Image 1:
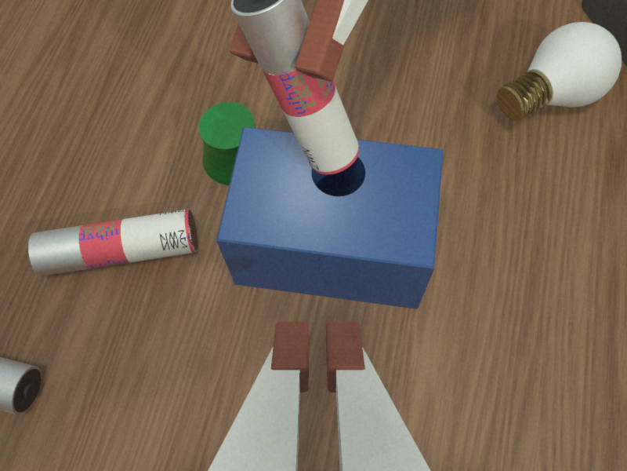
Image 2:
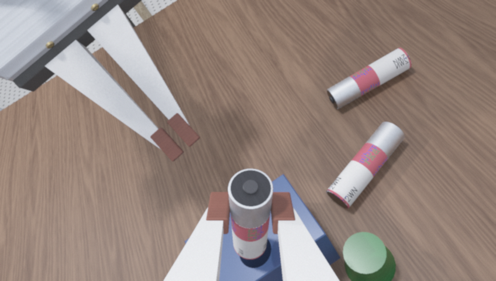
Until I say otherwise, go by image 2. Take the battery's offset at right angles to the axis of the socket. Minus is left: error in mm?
1.4 mm
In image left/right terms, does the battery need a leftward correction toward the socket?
Yes
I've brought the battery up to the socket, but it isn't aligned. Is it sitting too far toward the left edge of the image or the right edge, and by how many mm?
The right edge, 1.4 mm
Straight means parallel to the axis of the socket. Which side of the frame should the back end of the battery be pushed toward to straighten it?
Left
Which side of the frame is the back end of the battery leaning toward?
Right
